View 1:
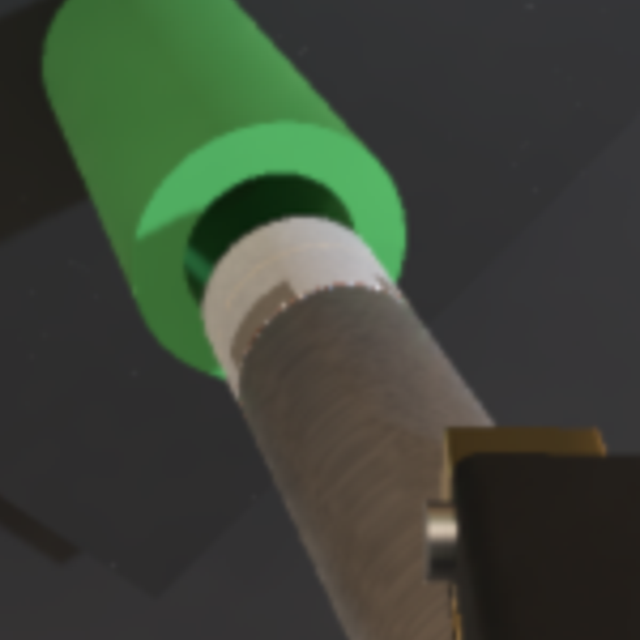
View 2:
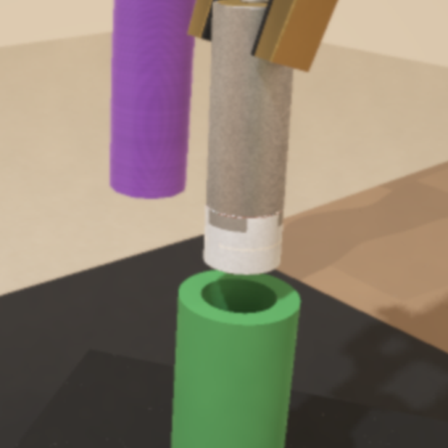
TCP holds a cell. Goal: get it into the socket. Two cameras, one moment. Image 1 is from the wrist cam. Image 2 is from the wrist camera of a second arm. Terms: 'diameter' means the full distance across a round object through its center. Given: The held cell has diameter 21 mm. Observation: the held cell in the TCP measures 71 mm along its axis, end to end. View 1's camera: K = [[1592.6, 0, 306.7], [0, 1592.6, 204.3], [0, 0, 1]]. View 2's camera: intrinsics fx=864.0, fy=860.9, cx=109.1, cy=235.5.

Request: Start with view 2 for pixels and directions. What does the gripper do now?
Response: Move the cell 0.8 mm towards the camera. Then push it straight in.
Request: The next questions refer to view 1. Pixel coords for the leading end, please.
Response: (291, 299)
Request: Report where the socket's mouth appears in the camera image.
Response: (271, 255)
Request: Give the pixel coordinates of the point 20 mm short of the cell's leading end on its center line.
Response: (345, 390)
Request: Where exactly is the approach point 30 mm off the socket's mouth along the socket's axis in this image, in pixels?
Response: (348, 374)
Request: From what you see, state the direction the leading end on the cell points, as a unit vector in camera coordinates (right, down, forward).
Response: [-0.28, -0.42, 0.86]
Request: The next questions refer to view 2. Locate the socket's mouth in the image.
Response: (238, 295)
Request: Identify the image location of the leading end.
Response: (241, 260)
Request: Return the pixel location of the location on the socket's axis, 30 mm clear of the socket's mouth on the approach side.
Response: (246, 196)
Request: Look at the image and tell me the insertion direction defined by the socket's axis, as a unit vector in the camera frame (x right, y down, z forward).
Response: [-0.01, 0.92, 0.40]
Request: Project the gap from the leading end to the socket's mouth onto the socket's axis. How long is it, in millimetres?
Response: 10.6 mm
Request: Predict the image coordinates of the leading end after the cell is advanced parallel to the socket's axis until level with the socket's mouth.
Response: (239, 294)
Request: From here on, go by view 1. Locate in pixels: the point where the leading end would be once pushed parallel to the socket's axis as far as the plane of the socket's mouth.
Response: (267, 260)
